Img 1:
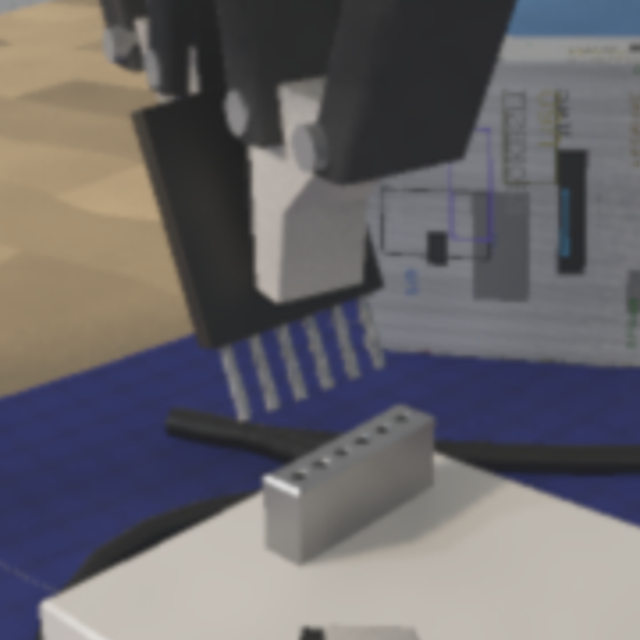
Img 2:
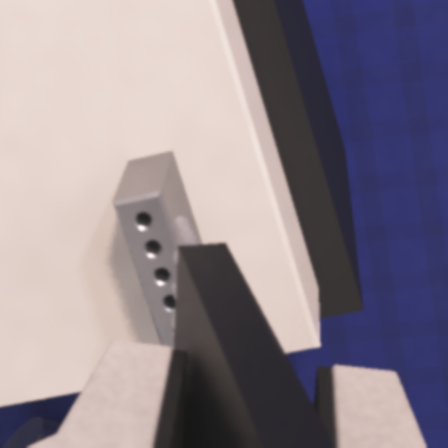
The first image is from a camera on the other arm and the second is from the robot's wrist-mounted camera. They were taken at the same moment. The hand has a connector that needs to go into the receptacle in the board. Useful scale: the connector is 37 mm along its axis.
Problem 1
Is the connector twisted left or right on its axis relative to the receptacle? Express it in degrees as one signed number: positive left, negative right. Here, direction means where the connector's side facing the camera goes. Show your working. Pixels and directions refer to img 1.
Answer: Across its leading end, its midline runs from (242, 419) to (384, 364)
Matched to the receptacle, that would run from (256, 421) to (368, 364)
So it's rolled about 19° left
Final answer: 19

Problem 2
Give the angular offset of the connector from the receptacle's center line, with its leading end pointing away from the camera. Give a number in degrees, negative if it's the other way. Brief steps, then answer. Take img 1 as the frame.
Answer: If it were straight, the connector would be seen about 63° from end-on
It's seen about 78° from end-on
Its tail end leans 78 - 63 = 15° away from the camera, so its leading end points towards the camera
Final answer: -15

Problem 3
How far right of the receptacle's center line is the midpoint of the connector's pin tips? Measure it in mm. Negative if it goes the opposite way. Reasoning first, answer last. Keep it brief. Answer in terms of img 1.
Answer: Leading end at (314, 392), receptacle at (352, 445)
Gap along the axis ≈ 7.1 mm
Pushed straight in, it lands at (316, 446)
Its miss has a component of 36.0 px left
Scale that way ≈ 8.68 px/mm
Offset = 36.0 / 8.68 = 4.1 mm
Final answer: -4.1

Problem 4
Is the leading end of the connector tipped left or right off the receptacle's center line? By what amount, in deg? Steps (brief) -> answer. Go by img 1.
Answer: Leading end at (314, 392)
30 mm back along its center line: (241, 140)
If it were straight, that would be at (305, 140)
The difference has a component of 66.4 px left
At about 9.11 px/mm, that's 66.4 / 9.11 = 7.3 mm
Its tail end leans asin(7.3 / 30) = 14° that way, so its leading end points right
Final answer: 14° right
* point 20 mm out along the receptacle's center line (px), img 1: (349, 287)
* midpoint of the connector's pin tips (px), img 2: (177, 303)
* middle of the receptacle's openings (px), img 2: (166, 289)
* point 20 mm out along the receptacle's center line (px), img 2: (134, 428)
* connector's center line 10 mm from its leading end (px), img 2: (199, 362)
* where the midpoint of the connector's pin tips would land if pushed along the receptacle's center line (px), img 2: (185, 262)
